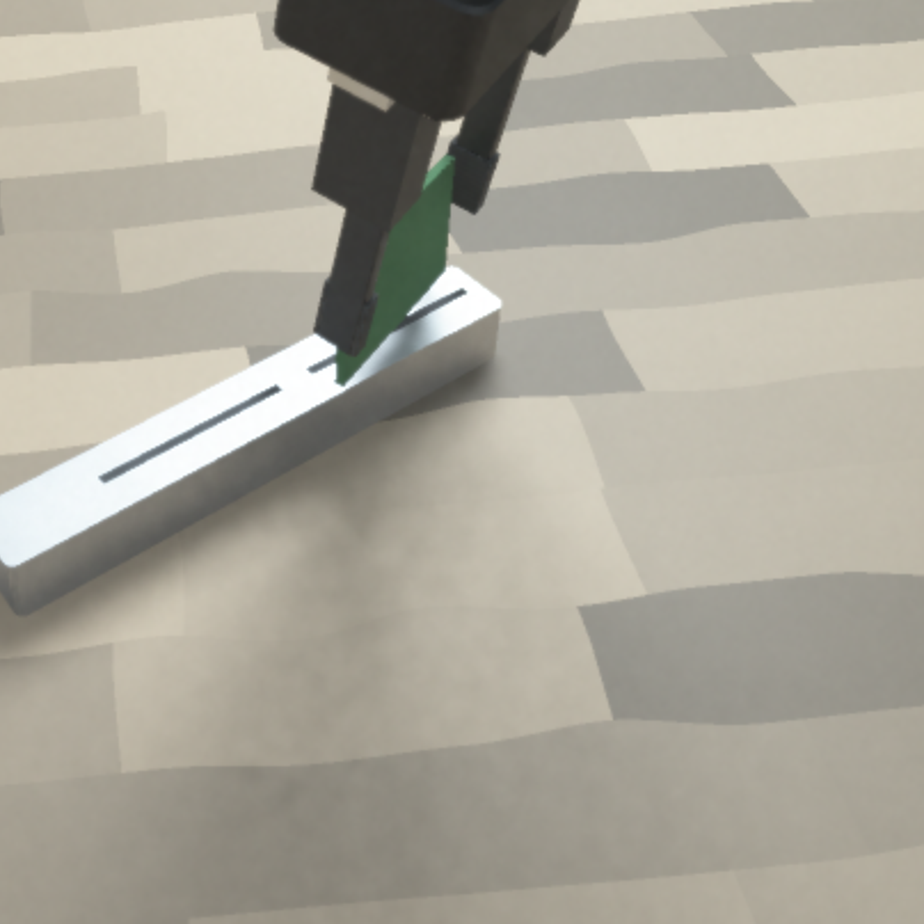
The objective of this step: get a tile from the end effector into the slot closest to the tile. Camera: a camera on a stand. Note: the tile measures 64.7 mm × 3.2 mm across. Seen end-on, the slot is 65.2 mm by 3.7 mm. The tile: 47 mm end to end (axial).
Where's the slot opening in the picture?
[389, 329]
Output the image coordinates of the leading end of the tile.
[392, 325]
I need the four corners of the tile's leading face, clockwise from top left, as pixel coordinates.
[436, 268], [445, 271], [343, 388], [334, 383]
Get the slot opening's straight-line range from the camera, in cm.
45.3 cm
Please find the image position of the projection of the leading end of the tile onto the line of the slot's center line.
[390, 318]
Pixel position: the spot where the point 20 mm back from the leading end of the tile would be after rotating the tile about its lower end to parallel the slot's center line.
[394, 277]
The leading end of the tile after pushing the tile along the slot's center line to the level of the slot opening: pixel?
[391, 336]
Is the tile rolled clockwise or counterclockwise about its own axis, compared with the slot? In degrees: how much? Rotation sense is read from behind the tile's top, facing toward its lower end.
Counterclockwise, 20.1°
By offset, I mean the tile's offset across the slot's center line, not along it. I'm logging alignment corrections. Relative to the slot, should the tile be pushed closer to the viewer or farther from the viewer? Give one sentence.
It should be pushed farther from the viewer.
